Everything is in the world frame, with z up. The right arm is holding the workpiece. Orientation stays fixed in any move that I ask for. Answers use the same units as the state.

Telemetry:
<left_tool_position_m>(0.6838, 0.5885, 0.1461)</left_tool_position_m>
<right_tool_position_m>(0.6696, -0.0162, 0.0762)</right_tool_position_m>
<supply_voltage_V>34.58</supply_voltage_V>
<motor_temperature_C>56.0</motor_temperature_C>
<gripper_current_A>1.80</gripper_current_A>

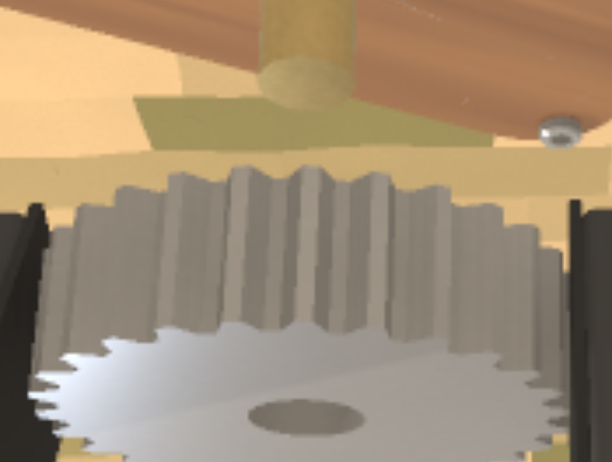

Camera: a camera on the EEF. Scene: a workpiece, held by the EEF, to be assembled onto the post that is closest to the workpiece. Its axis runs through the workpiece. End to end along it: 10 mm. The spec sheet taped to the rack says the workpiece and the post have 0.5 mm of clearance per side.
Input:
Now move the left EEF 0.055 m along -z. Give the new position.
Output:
(0.6838, 0.5885, 0.0911)
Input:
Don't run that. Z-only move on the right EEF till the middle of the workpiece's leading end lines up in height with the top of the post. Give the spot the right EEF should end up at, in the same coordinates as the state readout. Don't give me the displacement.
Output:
(0.6696, -0.0162, 0.0633)
